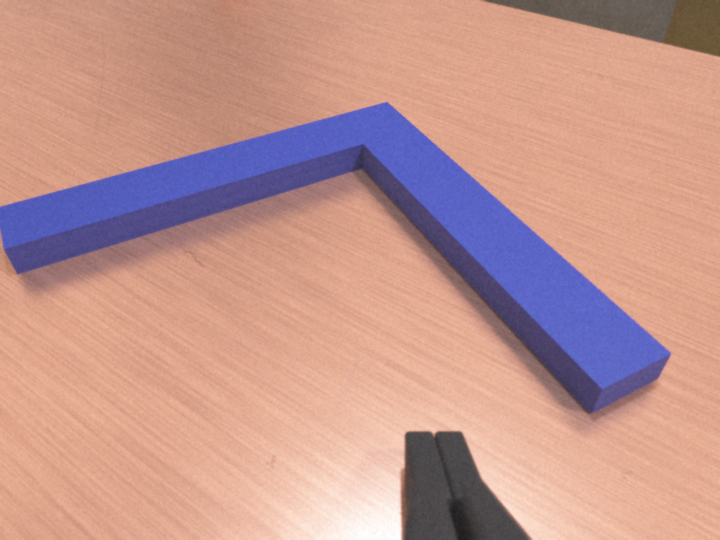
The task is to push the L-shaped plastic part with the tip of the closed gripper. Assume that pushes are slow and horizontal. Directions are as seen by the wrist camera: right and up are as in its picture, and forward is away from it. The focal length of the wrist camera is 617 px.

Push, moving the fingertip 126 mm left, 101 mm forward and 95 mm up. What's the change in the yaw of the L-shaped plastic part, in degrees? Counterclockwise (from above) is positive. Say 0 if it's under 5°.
-31

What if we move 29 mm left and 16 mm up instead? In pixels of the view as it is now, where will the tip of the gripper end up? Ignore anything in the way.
(304, 392)

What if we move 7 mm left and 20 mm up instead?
(403, 372)

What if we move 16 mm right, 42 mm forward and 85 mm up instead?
(472, 128)

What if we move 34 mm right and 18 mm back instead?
(614, 489)
